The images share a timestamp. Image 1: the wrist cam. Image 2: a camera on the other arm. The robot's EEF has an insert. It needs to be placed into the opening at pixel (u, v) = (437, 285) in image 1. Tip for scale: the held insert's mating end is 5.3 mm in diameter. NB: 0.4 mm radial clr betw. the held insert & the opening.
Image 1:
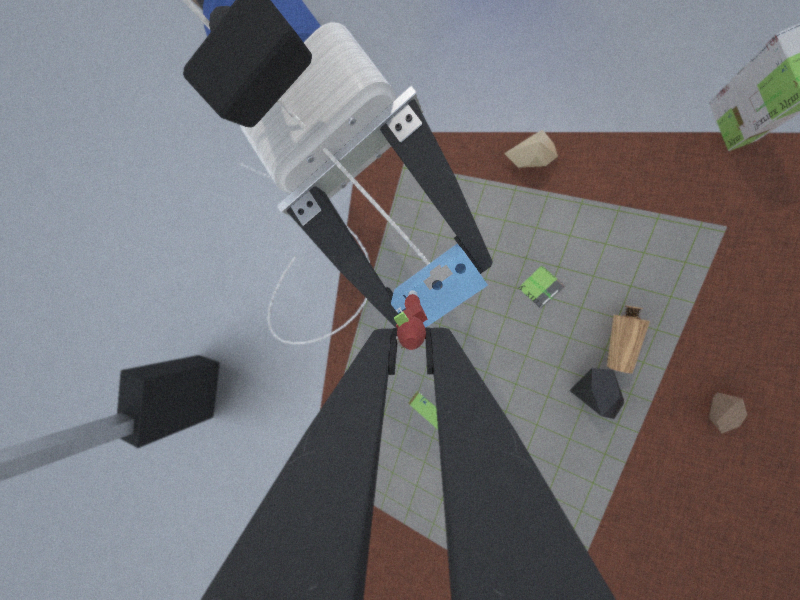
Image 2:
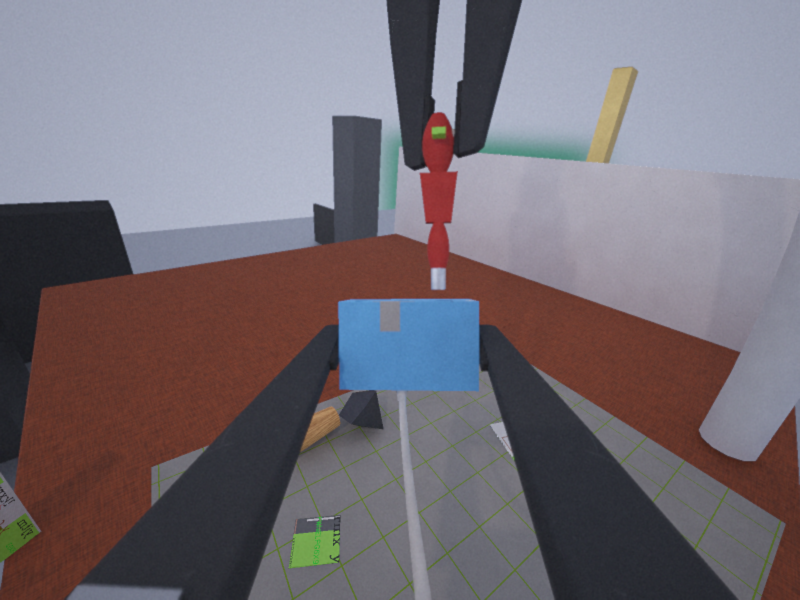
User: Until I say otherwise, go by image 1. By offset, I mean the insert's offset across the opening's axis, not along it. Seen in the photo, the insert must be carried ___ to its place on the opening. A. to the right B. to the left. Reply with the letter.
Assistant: A
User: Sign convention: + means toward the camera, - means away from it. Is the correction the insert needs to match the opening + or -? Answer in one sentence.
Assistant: The correction is +.
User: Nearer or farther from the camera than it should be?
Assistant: farther
